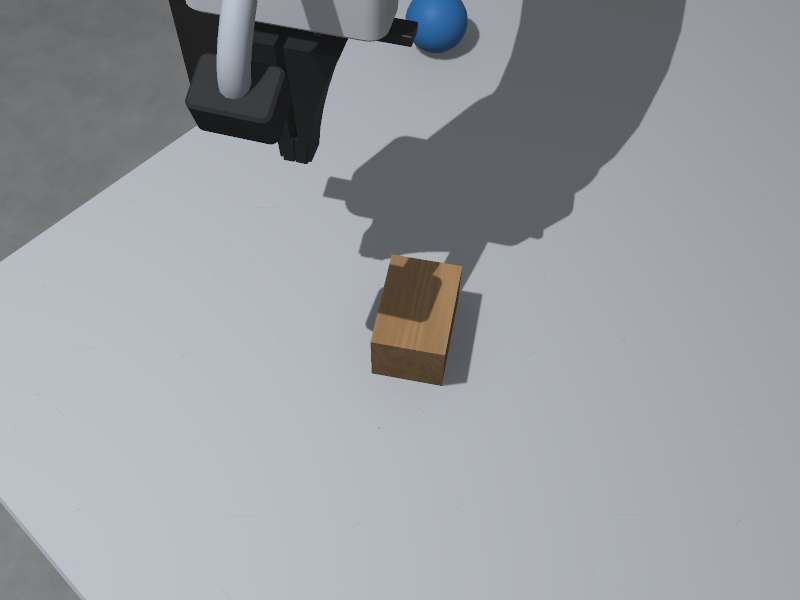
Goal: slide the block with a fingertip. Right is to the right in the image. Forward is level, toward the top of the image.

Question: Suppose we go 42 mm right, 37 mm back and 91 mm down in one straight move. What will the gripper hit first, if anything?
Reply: The block
